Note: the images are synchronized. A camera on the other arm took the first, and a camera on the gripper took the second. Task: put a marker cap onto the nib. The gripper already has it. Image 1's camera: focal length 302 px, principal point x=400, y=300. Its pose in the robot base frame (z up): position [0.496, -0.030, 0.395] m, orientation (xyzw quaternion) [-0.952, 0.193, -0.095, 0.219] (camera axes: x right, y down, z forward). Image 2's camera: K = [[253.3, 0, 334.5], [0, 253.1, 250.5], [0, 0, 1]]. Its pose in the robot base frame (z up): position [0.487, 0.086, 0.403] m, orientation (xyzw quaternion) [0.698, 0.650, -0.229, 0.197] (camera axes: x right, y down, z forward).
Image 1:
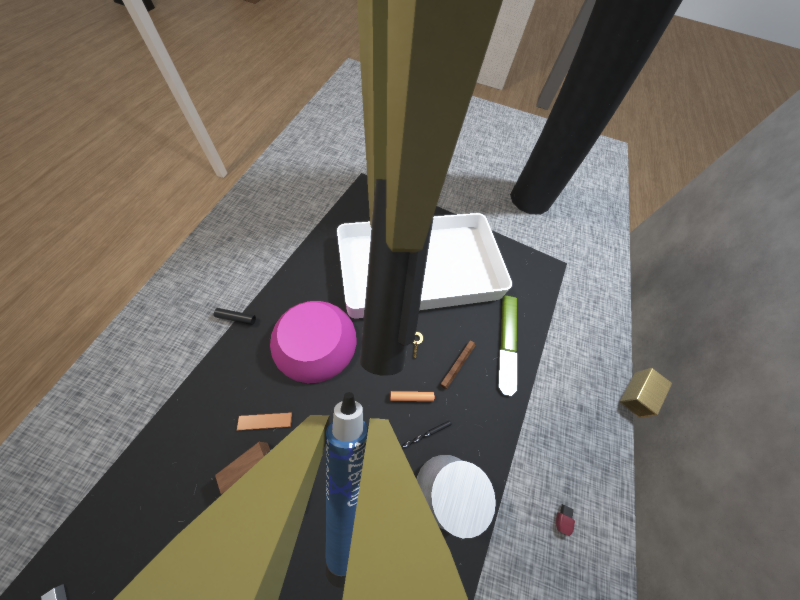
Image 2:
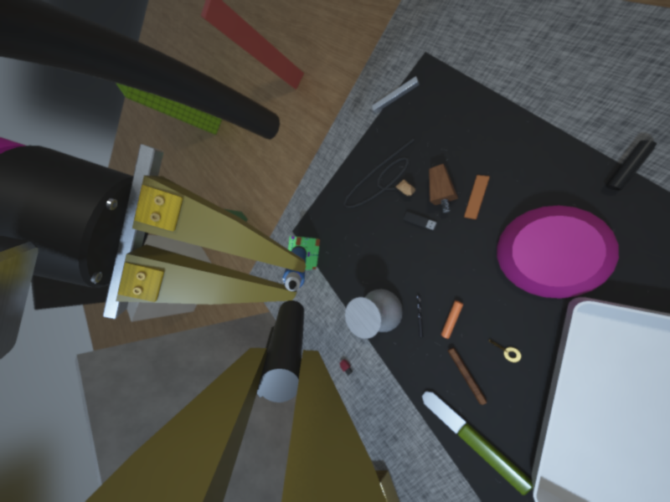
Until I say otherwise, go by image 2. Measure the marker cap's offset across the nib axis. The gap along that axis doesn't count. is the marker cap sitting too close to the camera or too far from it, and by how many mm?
too far from the camera, 9 mm
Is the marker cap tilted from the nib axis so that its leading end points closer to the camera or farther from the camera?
Closer
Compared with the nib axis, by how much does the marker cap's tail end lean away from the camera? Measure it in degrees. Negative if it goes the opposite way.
2
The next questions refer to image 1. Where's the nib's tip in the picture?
x=348, y=395
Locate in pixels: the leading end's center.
x=382, y=363
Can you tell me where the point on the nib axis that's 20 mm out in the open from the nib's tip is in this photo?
x=350, y=333
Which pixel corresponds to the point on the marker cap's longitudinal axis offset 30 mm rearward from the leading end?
x=394, y=263
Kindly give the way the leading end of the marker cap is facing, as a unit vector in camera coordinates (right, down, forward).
[-0.12, 0.93, 0.34]
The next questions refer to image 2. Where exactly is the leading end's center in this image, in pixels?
x=291, y=311
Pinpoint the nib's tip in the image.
x=291, y=287
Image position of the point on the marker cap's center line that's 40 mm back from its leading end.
x=282, y=365
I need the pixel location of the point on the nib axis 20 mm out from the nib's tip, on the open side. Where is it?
x=288, y=303
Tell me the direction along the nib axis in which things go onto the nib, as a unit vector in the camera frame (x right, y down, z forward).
[-0.09, -0.23, 0.97]
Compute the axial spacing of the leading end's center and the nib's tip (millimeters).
9 mm
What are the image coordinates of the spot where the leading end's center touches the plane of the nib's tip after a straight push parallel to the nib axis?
x=293, y=303
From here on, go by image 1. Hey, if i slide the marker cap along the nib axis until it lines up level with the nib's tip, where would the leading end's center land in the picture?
x=380, y=389
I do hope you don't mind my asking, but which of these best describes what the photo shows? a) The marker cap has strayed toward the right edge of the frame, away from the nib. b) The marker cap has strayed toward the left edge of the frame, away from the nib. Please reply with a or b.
a
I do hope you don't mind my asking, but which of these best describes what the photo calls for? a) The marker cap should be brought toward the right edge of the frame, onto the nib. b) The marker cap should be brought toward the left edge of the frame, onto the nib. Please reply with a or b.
b
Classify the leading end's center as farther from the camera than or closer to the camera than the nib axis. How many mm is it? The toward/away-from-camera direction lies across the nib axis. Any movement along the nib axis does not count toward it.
Farther, 3 mm
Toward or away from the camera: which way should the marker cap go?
Toward the camera
